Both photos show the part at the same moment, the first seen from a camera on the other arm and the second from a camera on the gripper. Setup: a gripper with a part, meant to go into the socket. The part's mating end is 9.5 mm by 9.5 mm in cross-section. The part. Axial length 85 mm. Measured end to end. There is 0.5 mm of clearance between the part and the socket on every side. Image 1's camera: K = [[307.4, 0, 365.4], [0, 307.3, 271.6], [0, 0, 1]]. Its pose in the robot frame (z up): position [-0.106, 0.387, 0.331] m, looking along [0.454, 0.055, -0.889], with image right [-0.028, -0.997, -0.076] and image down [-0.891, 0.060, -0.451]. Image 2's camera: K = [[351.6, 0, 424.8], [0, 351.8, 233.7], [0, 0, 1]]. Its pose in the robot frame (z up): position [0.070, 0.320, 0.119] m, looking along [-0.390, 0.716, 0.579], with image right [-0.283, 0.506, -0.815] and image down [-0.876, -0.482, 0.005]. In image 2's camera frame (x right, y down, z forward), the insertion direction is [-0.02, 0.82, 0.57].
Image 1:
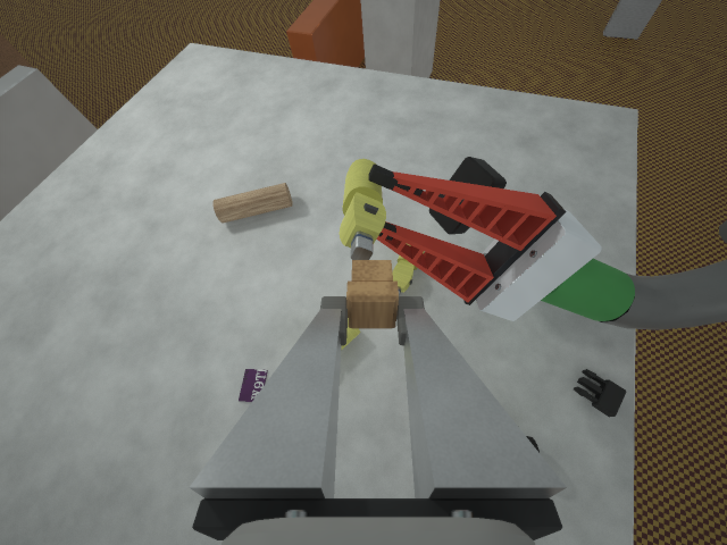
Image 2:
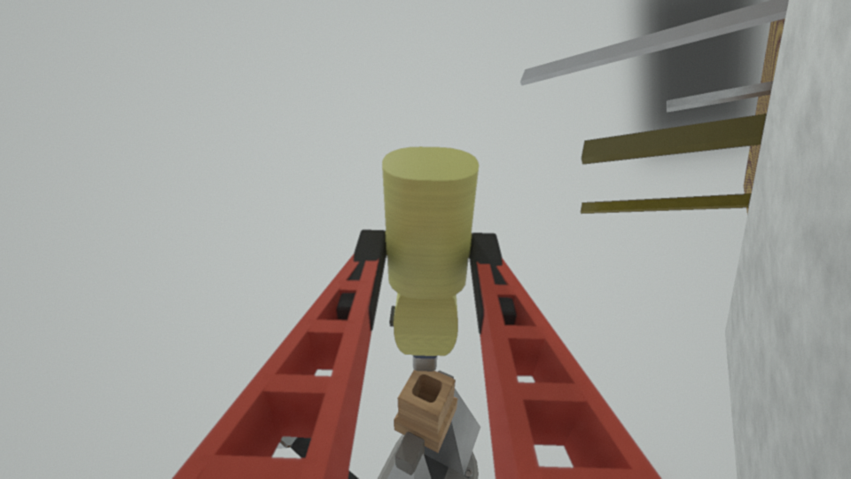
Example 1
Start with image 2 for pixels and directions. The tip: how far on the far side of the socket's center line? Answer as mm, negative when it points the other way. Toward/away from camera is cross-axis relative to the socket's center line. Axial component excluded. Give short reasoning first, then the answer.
Image 2: tip at [424, 361], socket at [427, 388]
Image 1: tip at [361, 255], socket at [371, 273]
Let g be the gap along the axis, d the offset away from image 2's camera, and s the offset to the right in image 2
s ≈ -1.3 mm
In image 2 it looks 9.7 mm out along the axis: 0.53 g + 0.85 d + 0.01 s = 9.7
In image 1 it looks -4.6 mm across the axis (right is positive): -0.9 d - 0.43 s = -4.6
Solving: g = 9.1 mm, d = 5.7 mm
Answer: 5.7
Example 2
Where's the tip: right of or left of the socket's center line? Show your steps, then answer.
Tip at [424, 361], socket at [427, 388]
Gap along the axis ≈ 9.3 mm
Pushed straight in, it lands at [424, 375]
Its miss has a component of 3.2 px left
Scale that way ≈ 2.44 px/mm
Offset = 3.2 / 2.44 = 1.3 mm
Answer: Left
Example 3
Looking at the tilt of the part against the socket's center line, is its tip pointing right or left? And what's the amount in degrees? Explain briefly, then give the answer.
Tip at [424, 361]
50 mm back along its center line: [427, 264]
If it were straight, that would be at [427, 264]
The difference has a component of 0.0 px right
At about 3.12 px/mm, that's 0.0 / 3.12 = 0.0 mm
Its back end leans asin(0.0 / 50) = 0° that way
Answer: 0 degrees
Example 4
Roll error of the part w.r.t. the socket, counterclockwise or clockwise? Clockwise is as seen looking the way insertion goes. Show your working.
Across its tip, its midline runs from [413, 361] to [436, 361]
Matched to the socket, that would run from [414, 357] to [435, 365]
So it's rolled about 24° counterclockwise
Answer: Counterclockwise
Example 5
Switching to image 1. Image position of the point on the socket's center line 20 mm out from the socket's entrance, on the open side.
[371, 247]
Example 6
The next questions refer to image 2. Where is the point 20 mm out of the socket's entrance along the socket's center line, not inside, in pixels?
[428, 356]
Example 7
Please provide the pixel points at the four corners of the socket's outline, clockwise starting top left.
[421, 372], [444, 382], [433, 404], [409, 393]
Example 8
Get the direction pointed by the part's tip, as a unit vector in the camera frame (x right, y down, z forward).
[-0.02, 0.82, 0.57]
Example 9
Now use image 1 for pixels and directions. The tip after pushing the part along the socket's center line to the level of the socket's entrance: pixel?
[361, 268]
